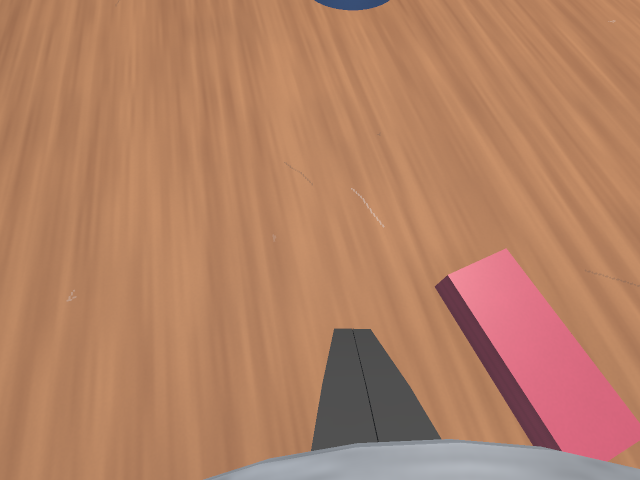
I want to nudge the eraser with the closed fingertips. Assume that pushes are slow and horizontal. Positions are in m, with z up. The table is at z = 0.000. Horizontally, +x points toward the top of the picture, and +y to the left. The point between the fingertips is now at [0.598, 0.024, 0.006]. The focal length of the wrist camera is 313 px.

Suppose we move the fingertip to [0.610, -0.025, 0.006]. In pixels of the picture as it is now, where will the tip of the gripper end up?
[498, 304]

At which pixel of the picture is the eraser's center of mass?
[524, 349]

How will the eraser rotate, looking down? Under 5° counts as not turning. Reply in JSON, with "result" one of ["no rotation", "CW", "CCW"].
{"result": "CW"}

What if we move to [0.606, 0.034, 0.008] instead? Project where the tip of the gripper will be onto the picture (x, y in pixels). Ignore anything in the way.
[318, 312]
